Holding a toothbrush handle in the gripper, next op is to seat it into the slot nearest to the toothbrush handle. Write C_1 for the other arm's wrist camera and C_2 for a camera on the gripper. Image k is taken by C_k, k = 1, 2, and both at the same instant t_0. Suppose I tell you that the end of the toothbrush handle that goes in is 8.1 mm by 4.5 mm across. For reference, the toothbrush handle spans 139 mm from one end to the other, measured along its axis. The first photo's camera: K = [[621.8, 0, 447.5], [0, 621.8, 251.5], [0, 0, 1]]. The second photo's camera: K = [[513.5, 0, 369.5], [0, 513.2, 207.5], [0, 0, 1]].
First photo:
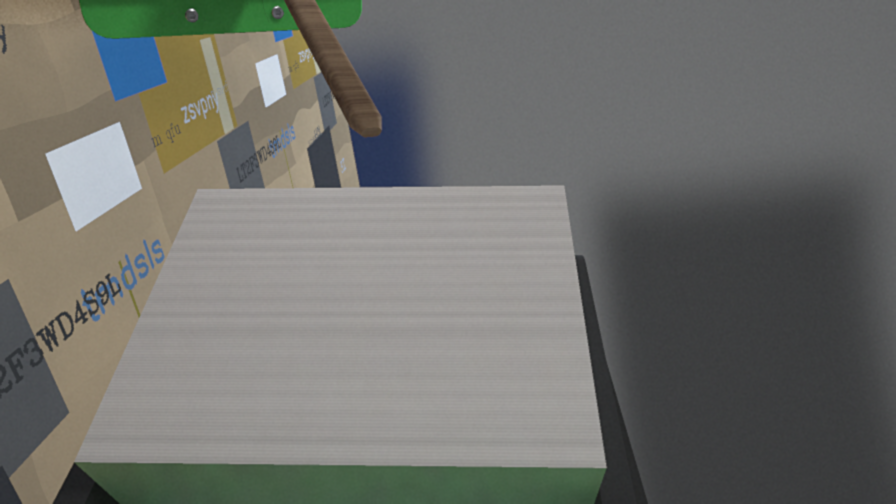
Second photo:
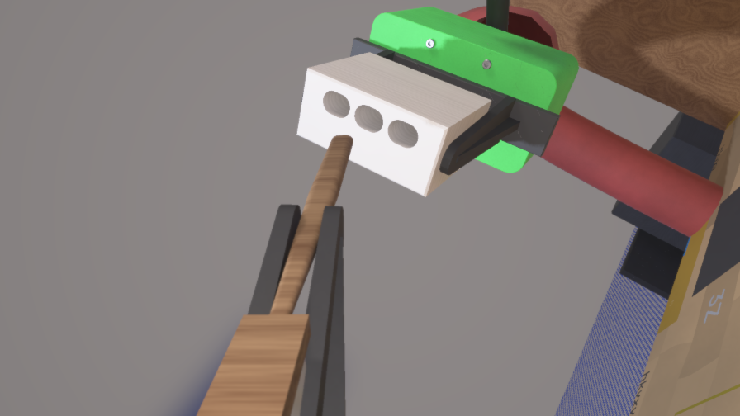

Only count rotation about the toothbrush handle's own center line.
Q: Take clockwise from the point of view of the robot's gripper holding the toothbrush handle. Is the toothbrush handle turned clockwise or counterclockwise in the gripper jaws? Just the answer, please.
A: counterclockwise
